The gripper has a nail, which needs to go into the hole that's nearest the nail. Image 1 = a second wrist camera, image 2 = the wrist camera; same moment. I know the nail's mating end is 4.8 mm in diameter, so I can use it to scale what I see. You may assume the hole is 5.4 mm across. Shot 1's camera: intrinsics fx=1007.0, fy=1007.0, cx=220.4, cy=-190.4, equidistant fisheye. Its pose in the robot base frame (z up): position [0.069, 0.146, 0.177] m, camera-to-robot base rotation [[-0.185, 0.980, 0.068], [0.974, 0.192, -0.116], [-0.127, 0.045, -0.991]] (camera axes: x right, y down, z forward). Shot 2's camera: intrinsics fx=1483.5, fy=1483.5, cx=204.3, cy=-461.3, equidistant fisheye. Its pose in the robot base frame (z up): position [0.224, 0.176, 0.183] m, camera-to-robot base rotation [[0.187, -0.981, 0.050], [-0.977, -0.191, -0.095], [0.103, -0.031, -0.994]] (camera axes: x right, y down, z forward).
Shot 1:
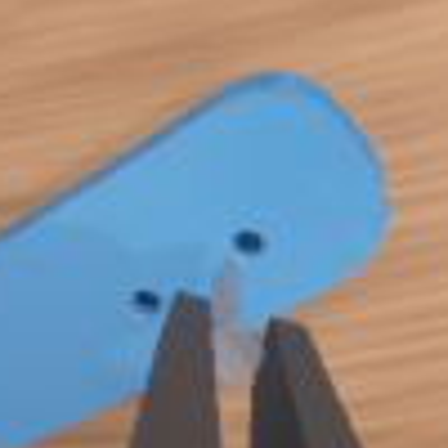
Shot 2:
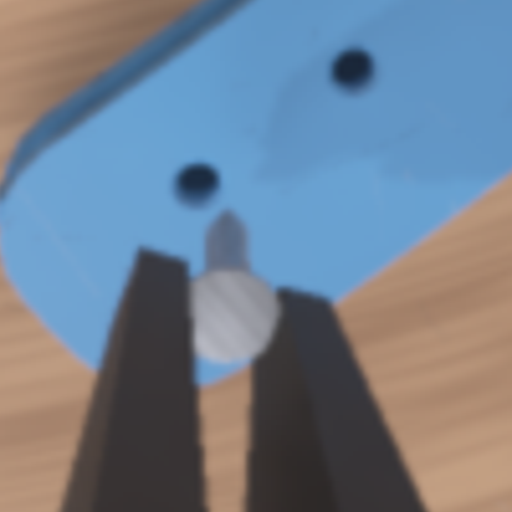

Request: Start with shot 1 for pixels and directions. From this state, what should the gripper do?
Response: Tilt the nail's tail end 7 degrees left, pivoting on its tip. Move the nail 3 mm right. Then guide it straight in.
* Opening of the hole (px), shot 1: [247, 246]
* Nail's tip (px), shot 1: [228, 257]
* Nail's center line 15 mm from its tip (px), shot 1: [227, 303]
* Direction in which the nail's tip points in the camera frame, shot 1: [0.01, -0.09, 1.00]
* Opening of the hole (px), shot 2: [198, 184]
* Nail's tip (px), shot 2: [227, 210]
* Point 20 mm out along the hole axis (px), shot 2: [217, 254]
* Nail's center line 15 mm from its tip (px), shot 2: [227, 260]
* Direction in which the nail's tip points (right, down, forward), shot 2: [0.01, 0.07, 1.00]
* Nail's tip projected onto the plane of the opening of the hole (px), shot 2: [221, 190]
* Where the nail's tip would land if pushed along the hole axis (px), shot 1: [232, 241]

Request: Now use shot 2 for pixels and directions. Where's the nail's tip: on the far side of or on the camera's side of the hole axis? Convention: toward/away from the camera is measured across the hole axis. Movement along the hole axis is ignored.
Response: Far side

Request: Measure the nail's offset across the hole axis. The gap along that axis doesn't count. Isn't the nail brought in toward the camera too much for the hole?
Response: No
